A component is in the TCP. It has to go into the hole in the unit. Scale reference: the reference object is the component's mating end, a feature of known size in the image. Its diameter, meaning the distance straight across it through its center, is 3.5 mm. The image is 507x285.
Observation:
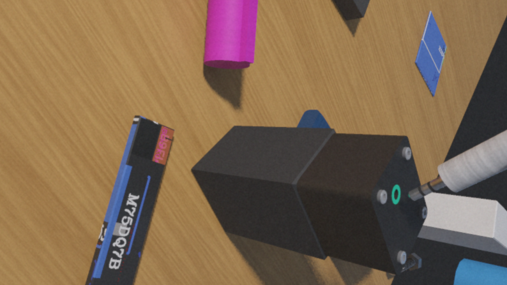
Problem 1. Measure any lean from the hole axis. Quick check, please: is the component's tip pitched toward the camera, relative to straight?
No
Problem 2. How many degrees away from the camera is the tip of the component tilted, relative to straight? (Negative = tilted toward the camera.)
8°
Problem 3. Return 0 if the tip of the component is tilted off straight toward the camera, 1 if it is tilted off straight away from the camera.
1
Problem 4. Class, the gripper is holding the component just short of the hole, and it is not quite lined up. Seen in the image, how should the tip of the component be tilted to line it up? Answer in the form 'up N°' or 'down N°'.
up 32°
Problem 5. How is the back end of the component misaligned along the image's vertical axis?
Tilted up
